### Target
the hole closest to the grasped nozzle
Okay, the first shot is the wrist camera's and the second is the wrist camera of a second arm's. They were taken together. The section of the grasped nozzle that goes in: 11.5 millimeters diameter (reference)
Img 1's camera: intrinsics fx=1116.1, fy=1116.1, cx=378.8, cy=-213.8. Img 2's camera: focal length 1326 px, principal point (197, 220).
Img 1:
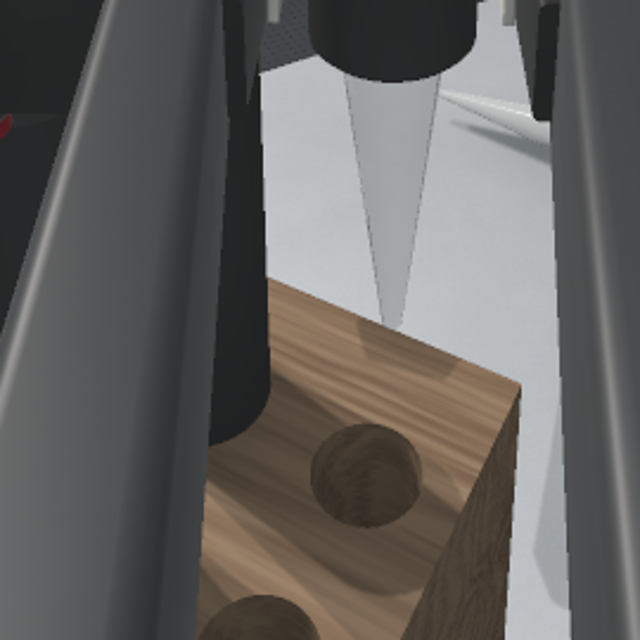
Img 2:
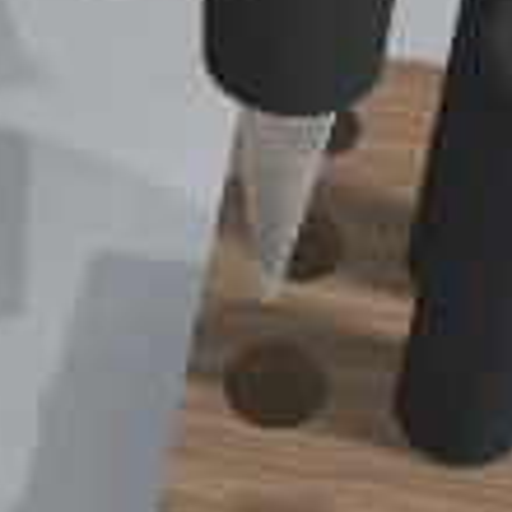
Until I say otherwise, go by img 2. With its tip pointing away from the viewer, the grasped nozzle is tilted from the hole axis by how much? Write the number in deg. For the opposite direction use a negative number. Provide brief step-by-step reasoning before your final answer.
Tip at (267, 295)
30 mm back along its center line: (285, 122)
If it were straight, that would be at (282, 122)
The difference has a component of 0.6 px away from the viewer
At about 7.01 px/mm, that's 0.6 / 7.01 = 0.1 mm
Its upper end leans asin(0.1 / 30) = 0° that way
So: 0
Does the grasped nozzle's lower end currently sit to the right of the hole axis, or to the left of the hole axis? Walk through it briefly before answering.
Tip at (267, 295), hole at (275, 384)
Gap along the axis ≈ 23.1 mm
Pushed straight in, it lands at (258, 397)
Its miss has a component of 15.9 px to the left
Scale that way ≈ 7.45 px/mm
Offset = 15.9 / 7.45 = 2.1 mm
So: Left
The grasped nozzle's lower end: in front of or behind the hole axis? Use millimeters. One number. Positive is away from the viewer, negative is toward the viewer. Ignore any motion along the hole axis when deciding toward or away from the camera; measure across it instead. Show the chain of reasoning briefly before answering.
Img 2: tip at (267, 295), hole at (275, 384)
Img 1: tip at (391, 322), hole at (366, 473)
Let g be the gap along the axis, d the offset away from img 2's camera, and s the offset to the right in img 2
s ≈ -2.1 mm
In img 2 it looks 10.6 mm out along the axis: 0.54 g + 0.84 d + 0.01 s = 10.6
In img 1 it looks 15.2 mm out along the axis: 0.62 g - 0.71 d + 0.33 s = 15.2
Solving: g = 23.1 mm, d = -2.2 mm
So: -2.2
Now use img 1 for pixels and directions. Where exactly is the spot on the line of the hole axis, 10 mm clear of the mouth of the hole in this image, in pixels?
(366, 413)
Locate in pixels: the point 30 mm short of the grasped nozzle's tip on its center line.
(392, 109)
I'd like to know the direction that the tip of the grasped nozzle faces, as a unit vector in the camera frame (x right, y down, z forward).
[0.00, 0.94, 0.34]
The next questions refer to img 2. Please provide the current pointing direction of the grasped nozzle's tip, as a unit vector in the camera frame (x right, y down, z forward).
[-0.02, 0.64, 0.77]
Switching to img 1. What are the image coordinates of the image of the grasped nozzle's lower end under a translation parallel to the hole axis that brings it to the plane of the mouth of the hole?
(389, 464)
